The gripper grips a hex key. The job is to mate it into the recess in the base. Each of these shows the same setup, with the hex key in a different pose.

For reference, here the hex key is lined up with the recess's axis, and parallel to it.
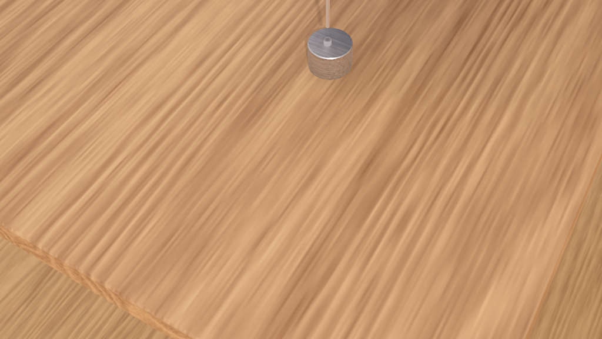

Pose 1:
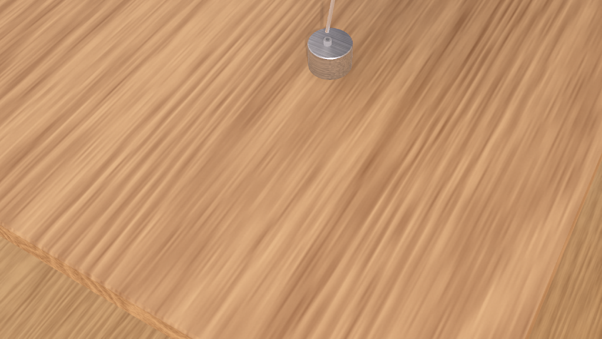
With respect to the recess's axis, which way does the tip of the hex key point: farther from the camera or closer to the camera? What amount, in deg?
closer, 5°
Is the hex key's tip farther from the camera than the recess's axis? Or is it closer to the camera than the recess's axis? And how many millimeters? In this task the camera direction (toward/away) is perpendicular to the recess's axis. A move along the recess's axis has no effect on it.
farther, 3 mm
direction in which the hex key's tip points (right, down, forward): [-0.13, 0.66, 0.74]
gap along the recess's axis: 5 mm

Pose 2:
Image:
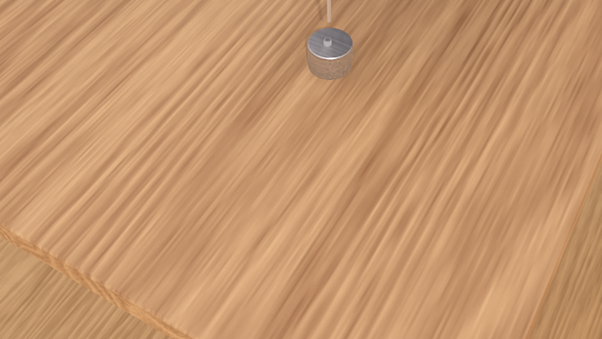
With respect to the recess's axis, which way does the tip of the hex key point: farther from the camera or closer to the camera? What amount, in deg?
closer, 6°
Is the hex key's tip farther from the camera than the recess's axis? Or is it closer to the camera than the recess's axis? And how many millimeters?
closer, 1 mm
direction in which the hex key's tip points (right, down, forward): [0.04, 0.68, 0.73]
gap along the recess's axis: 18 mm

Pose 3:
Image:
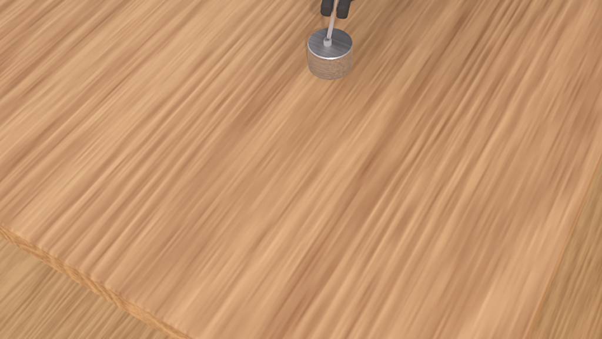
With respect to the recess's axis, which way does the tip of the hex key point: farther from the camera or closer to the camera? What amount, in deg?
farther, 21°
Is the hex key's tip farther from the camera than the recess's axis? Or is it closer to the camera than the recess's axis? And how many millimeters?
farther, 1 mm
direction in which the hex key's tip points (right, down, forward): [-0.06, 0.27, 0.96]
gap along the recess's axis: 1 mm

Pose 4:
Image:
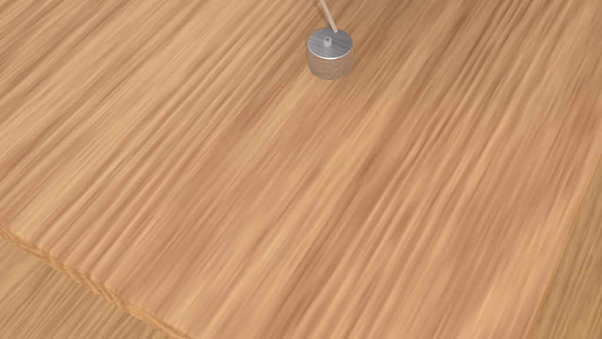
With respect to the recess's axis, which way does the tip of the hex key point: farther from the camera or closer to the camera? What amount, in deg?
closer, 16°
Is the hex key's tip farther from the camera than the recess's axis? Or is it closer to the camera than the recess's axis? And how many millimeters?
farther, 7 mm
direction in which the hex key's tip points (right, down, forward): [0.41, 0.73, 0.54]
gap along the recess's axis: 2 mm

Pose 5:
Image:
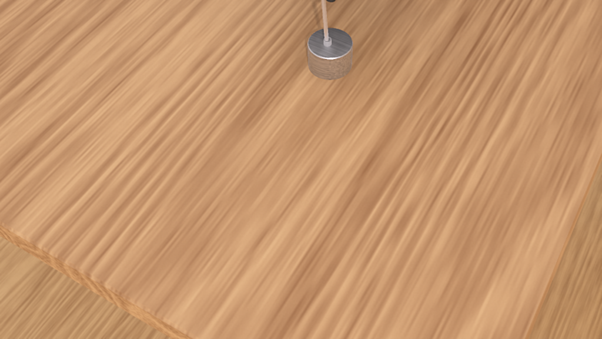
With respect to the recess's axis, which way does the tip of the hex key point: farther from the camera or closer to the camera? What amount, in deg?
closer, 2°
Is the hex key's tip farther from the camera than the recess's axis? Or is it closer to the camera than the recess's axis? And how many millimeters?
closer, 1 mm
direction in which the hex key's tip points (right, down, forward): [0.09, 0.63, 0.77]
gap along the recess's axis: 0 mm

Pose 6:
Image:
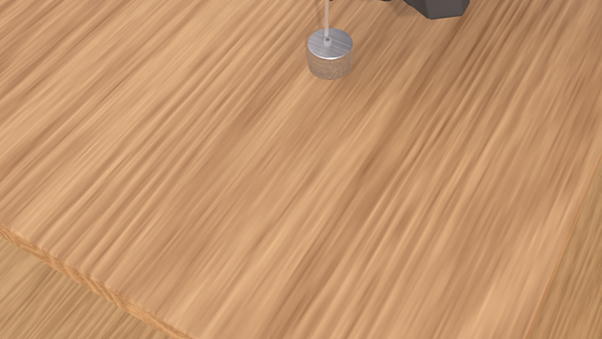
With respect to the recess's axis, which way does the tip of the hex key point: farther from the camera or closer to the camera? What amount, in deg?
farther, 1°
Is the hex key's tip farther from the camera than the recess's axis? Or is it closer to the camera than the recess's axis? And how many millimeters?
farther, 1 mm
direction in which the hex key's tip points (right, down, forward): [0.01, 0.59, 0.81]
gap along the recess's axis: 3 mm
